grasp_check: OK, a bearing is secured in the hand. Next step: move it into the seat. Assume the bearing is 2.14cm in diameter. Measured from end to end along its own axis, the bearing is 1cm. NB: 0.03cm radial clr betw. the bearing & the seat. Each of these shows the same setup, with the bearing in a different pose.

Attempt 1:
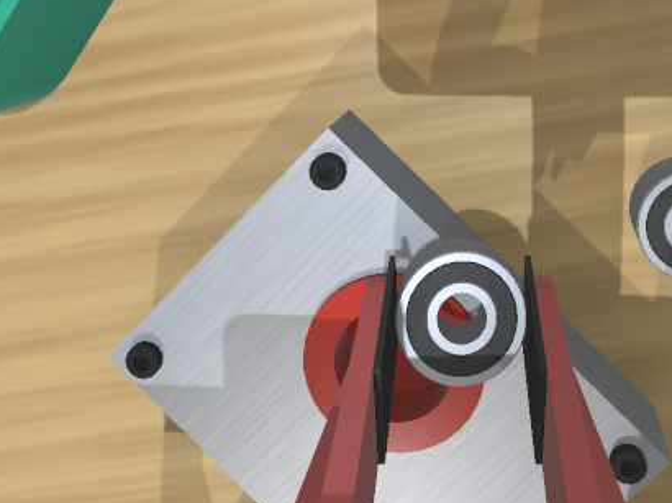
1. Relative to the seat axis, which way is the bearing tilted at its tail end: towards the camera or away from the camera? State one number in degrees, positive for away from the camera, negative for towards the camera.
-11.3
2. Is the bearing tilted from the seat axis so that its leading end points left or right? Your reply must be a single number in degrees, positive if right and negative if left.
-5.9
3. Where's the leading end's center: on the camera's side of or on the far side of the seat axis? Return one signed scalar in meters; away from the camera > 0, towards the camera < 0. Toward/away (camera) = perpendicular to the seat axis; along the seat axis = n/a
-0.0170
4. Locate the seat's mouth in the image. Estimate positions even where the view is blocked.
(393, 365)
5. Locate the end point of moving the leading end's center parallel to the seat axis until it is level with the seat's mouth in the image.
(459, 291)
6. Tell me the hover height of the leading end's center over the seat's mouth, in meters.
0.0033 m

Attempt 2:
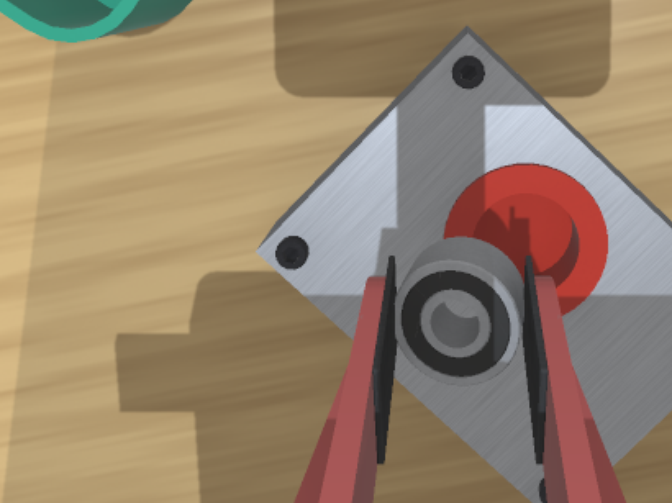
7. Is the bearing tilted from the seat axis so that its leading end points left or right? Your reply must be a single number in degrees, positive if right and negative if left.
10.5
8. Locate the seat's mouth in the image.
(525, 245)
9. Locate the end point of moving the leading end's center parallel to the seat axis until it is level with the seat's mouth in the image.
(464, 247)
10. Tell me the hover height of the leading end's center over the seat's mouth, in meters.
0.0202 m

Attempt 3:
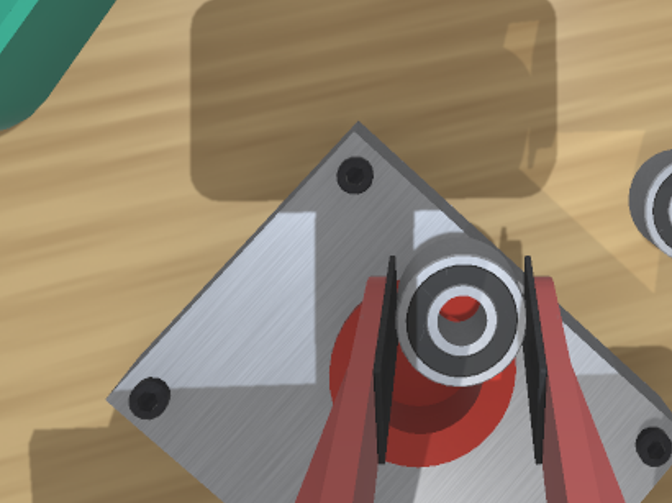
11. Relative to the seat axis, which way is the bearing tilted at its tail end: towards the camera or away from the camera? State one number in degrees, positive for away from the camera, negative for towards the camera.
0.0
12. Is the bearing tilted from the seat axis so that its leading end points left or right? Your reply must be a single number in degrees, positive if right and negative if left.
1.0
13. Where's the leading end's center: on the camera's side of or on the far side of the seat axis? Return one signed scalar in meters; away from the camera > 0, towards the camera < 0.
-0.0135
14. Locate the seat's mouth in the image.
(423, 372)
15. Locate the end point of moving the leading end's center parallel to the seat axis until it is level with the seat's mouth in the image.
(455, 289)
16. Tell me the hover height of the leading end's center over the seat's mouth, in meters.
0.0045 m

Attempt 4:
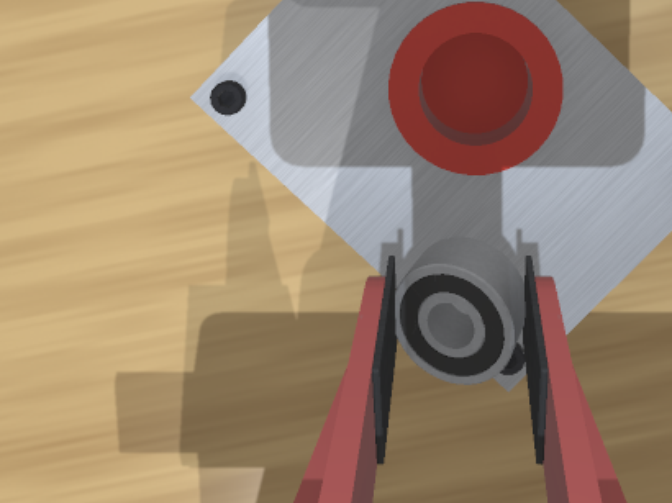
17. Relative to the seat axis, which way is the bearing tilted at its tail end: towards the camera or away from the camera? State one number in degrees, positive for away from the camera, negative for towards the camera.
5.1
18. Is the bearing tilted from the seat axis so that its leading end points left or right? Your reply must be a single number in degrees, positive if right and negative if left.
19.2
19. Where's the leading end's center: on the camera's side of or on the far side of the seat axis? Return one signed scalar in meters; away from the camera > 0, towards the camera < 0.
0.0333
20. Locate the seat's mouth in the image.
(475, 89)
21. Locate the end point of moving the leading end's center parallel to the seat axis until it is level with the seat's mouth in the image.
(468, 258)
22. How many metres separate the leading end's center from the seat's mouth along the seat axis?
Unclear when looking along the axis: probably 0.0070 to 0.0220 m. A side view would help.

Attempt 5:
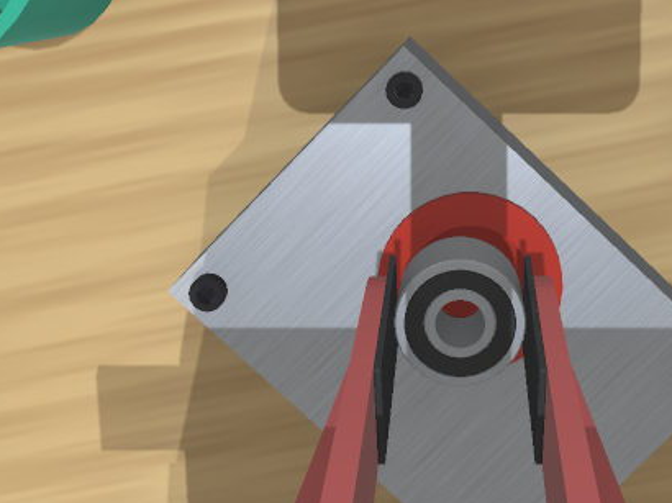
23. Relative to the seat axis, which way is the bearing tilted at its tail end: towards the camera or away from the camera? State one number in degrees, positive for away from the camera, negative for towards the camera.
0.0
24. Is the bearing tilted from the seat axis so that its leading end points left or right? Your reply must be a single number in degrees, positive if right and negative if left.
0.0
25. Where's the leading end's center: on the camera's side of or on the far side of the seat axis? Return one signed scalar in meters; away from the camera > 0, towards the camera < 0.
-0.0001
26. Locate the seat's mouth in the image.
(470, 284)
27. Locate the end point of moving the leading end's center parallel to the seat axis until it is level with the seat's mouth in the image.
(460, 284)
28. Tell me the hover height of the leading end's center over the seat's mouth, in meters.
0.0044 m
